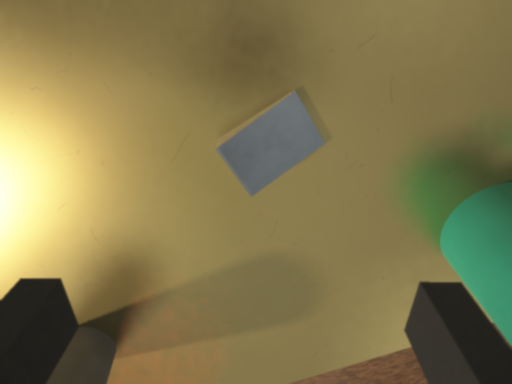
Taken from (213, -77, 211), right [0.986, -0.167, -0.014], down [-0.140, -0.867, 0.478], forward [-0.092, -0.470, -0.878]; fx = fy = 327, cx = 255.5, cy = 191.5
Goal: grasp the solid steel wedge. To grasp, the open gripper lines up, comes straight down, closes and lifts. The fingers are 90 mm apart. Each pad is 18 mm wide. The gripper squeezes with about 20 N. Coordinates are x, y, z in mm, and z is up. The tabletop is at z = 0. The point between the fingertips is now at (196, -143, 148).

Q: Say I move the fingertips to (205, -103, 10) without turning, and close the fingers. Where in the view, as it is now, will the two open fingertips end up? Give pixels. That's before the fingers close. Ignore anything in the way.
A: (177, 67) and (332, 67)

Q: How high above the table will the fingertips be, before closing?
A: 10 mm

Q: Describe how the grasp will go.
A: The fingers miss it, and close on air.

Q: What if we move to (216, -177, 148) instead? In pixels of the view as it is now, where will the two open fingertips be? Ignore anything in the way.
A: (180, 369) and (469, 373)

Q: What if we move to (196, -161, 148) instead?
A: (100, 342) and (405, 345)
